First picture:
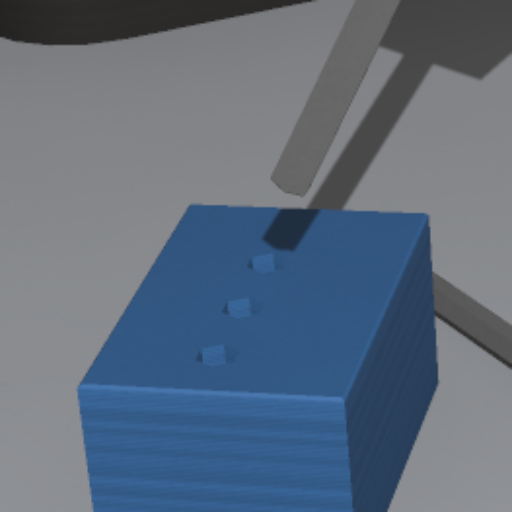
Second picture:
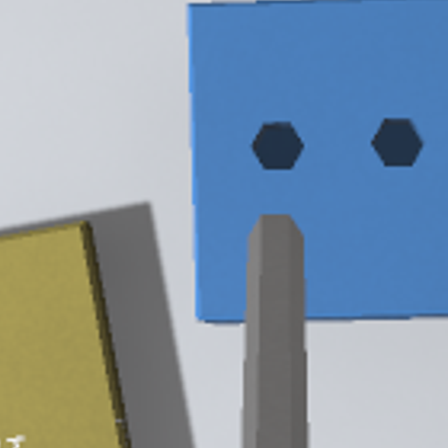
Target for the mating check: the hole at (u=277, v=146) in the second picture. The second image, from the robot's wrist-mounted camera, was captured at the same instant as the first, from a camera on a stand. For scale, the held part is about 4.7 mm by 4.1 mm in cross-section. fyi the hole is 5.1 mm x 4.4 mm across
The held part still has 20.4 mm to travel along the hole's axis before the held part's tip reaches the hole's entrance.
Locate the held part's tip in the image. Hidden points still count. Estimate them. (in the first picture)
[289, 184]
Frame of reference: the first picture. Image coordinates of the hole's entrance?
[217, 355]
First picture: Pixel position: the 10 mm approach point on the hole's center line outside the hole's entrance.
[209, 273]
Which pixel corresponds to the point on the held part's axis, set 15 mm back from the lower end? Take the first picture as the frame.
[346, 66]
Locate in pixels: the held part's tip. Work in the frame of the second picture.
[275, 234]
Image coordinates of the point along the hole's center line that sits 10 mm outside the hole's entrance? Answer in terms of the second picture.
[271, 134]
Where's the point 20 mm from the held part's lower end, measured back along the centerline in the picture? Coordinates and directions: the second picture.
[275, 344]
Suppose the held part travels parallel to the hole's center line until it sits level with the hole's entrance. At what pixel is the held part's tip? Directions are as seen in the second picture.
[287, 247]
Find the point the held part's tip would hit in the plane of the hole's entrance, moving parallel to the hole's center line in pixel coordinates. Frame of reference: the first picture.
[303, 356]
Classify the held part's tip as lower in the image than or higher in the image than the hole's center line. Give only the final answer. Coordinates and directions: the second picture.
lower
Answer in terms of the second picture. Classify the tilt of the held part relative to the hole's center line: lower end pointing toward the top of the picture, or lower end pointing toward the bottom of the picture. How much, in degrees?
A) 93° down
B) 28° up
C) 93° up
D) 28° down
B
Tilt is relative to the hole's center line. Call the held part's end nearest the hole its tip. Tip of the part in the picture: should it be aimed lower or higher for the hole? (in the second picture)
lower
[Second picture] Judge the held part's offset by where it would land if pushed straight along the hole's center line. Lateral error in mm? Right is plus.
1.0 mm
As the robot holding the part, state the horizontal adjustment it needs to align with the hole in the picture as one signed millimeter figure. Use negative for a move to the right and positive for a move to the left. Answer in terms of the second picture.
+1.0 mm
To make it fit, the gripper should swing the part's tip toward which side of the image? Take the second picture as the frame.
Right
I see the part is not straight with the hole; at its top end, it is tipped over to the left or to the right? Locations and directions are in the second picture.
It is tipped to the right.
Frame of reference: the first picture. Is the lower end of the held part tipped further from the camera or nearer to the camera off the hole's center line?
further
